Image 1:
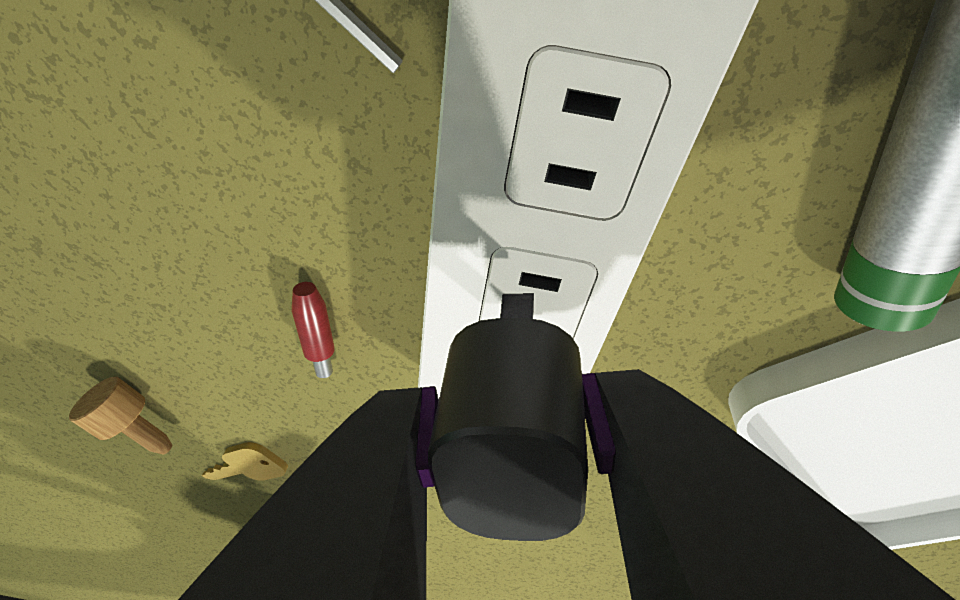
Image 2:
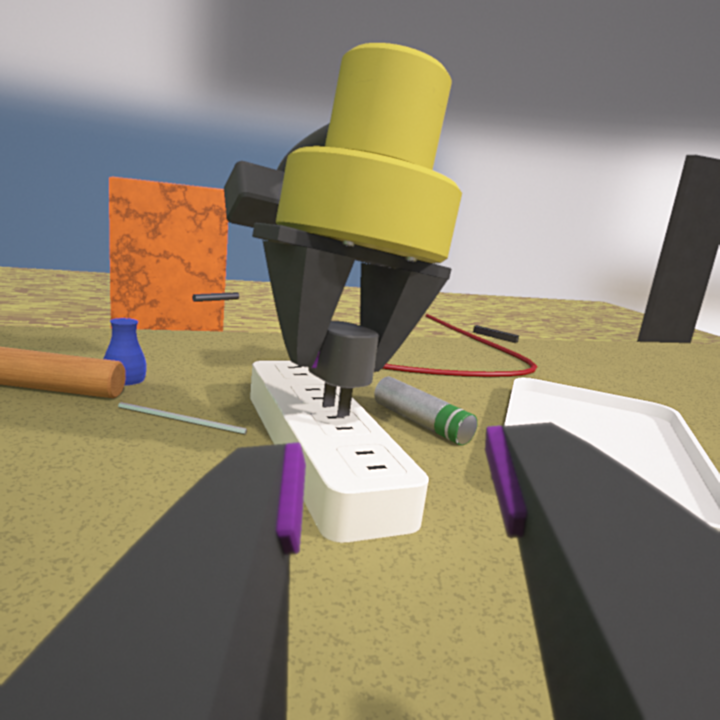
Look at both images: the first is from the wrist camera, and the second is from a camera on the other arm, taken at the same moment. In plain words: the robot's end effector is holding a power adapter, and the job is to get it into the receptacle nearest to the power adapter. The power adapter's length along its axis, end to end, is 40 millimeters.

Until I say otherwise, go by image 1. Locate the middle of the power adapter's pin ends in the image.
(519, 318)
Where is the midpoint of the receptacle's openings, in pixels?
(533, 304)
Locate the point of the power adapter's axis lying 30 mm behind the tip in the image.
(512, 440)
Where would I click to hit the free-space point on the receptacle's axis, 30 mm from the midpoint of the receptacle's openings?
(525, 419)
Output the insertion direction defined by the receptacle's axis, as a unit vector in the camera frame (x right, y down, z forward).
[0.12, -0.68, 0.73]
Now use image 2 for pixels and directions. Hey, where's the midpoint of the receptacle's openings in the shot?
(340, 422)
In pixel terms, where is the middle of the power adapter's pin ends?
(335, 411)
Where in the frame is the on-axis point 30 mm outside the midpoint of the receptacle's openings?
(346, 361)
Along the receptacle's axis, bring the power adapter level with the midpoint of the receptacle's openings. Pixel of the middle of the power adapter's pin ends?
(334, 422)
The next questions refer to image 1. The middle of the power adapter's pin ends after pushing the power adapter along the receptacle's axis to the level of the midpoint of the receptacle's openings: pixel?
(521, 301)
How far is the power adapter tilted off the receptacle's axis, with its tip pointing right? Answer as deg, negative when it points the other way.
-1
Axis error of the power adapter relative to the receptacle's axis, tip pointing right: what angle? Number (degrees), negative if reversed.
-1
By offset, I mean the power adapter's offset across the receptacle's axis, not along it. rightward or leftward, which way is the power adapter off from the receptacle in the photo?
leftward
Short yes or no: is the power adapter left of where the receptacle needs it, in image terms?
Yes
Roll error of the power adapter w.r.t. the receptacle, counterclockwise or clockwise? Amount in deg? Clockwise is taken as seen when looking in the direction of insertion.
Counterclockwise, 13°
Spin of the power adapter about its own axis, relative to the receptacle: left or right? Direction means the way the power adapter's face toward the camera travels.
Left
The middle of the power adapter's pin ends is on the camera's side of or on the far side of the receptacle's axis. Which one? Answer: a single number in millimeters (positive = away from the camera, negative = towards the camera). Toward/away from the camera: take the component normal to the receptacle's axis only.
-1
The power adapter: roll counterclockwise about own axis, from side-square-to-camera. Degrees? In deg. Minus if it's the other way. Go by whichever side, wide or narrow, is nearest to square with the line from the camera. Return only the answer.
5
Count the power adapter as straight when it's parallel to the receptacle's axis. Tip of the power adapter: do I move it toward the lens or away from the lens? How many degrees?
Toward the lens, 2°
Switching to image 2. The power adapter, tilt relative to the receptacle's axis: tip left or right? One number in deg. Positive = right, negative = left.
0
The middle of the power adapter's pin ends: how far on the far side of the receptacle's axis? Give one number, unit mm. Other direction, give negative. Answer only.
-1
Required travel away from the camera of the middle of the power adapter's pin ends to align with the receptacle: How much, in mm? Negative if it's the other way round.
1
